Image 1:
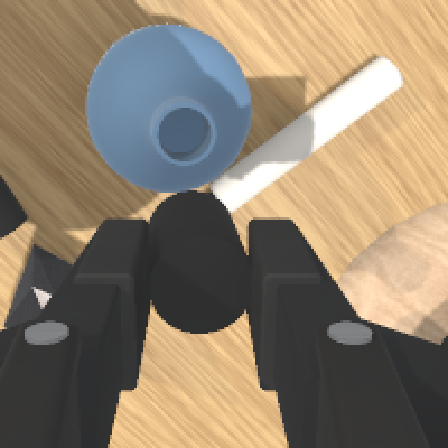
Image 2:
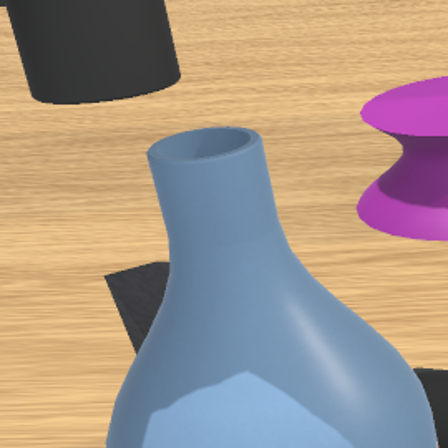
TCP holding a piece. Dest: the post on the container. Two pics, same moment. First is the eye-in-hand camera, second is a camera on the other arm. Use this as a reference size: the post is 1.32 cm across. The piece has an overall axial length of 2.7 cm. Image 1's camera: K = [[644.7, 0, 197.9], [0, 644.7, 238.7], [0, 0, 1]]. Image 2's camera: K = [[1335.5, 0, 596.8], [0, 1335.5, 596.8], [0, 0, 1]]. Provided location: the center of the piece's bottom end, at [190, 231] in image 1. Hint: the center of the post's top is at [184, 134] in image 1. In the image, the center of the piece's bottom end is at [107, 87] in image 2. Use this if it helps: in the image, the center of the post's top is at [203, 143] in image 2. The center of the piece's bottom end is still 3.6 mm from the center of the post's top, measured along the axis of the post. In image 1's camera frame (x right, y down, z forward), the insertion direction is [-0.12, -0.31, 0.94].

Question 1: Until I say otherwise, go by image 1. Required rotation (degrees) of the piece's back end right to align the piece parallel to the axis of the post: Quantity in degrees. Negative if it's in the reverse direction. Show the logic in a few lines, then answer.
Leading end at [190, 231]
20 mm back along its center line: [198, 270]
If it were straight, that would be at [203, 265]
The difference has a component of 4.4 px left
At about 5.64 px/mm, that's 4.4 / 5.64 = 0.8 mm
Its back end leans asin(0.8 / 20) = 2° that way, so its leading end points right
=> +2
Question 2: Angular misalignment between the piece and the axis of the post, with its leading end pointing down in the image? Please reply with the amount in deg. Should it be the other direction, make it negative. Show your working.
Leading end at [190, 231]
20 mm back along its center line: [198, 270]
If it were straight, that would be at [203, 265]
The difference has a component of 4.5 px down in the image
At about 5.32 px/mm, that's 4.5 / 5.32 = 0.8 mm
Its back end leans asin(0.8 / 20) = 2° that way, so its leading end points up in the image
=> -2
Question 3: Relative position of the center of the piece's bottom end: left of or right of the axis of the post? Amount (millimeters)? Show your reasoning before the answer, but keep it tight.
Leading end at [190, 231], post at [184, 134]
Gap along the axis ≈ 3.6 mm
Pushed straight on, it lands at [189, 226]
Its miss has a component of 3.6 px right
Scale that way ≈ 4.83 px/mm
Offset = 3.6 / 4.83 = 0.7 mm
=> right, 0.7 mm
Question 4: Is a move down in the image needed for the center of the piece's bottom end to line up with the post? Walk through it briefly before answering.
Leading end at [190, 231], post at [184, 134]
Gap along the axis ≈ 3.6 mm
Pushed straight on, it lands at [189, 226]
Its miss has a component of 92.1 px down in the image
Scale that way ≈ 4.75 px/mm
Offset = 92.1 / 4.75 = 19.4 mm
=> no
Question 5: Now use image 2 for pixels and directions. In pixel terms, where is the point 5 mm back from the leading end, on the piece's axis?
[96, 44]
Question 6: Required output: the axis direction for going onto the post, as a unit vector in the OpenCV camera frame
[0.06, 0.81, 0.59]
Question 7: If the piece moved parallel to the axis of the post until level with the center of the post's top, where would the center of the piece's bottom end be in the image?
[115, 117]
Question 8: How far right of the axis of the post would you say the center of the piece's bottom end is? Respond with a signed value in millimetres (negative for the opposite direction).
-9.2
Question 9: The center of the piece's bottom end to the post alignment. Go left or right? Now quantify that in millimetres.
right, 9.2 mm
